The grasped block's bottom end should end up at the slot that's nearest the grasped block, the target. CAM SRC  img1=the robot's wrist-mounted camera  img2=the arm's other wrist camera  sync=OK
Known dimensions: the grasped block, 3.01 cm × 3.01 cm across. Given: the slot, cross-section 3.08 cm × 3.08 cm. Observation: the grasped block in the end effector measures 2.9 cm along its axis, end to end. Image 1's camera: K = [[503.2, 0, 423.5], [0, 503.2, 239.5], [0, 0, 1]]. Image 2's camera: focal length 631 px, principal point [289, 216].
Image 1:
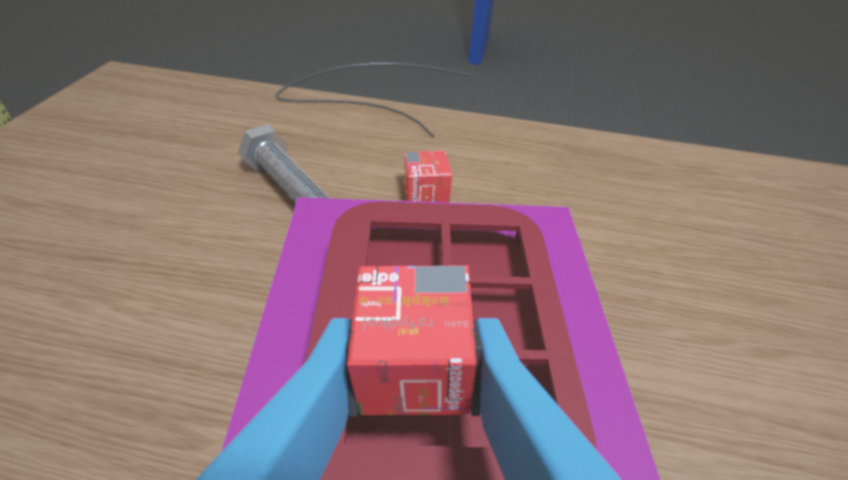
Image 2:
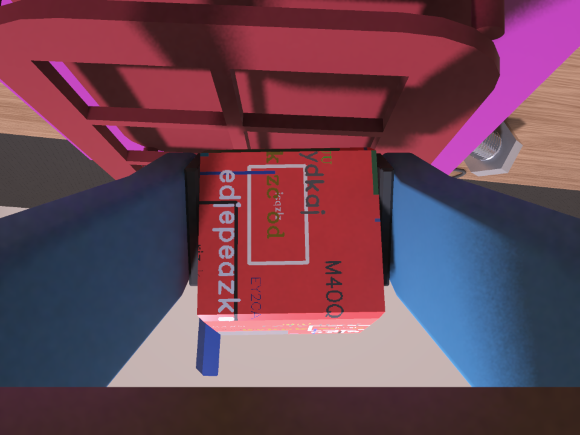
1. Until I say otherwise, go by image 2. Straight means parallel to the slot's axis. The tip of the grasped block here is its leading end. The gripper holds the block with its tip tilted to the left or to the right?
The tip is tilted to the left.

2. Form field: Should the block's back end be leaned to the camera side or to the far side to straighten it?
The back end should be leaned 5° to the far side.

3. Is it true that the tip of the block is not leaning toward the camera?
Yes

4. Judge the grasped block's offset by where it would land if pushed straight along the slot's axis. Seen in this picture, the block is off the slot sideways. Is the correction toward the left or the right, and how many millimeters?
Toward the right, 5 mm

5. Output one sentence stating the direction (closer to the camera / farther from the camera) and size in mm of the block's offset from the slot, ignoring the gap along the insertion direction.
The block is 2 mm farther from the camera.

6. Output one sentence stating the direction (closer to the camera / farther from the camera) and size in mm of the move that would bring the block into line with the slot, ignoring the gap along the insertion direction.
Move it 2 mm closer to the camera.
